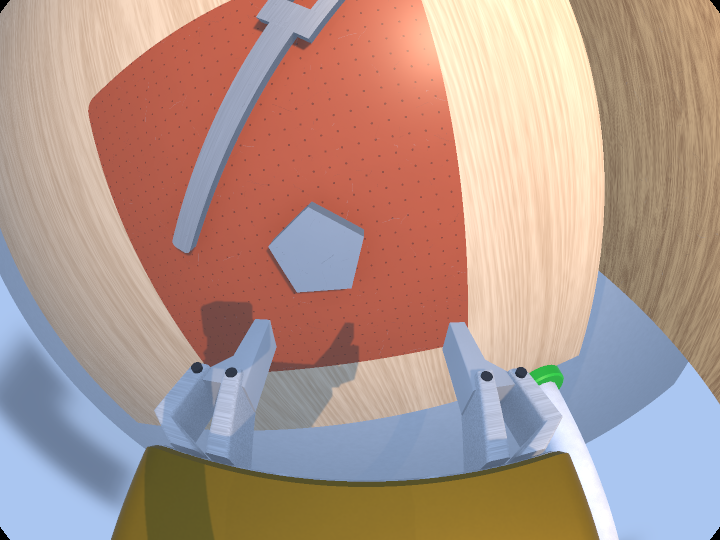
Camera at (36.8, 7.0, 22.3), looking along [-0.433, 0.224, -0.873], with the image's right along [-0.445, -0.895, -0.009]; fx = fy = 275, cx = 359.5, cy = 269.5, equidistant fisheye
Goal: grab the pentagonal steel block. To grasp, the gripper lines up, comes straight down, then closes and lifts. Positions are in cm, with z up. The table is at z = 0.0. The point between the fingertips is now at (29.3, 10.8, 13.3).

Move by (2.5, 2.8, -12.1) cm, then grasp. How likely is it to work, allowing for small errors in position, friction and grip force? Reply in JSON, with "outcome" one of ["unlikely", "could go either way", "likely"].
{"outcome": "could go either way"}

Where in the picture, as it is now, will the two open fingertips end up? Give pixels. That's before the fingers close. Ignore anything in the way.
(270, 224) and (364, 224)

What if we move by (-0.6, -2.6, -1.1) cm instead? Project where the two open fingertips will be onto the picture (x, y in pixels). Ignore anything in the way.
(330, 311) and (490, 310)

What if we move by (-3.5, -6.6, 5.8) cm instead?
(467, 457) and (621, 411)

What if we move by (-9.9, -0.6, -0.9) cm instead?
(374, 417) and (482, 409)

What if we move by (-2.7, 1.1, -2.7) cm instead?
(297, 339) and (430, 341)
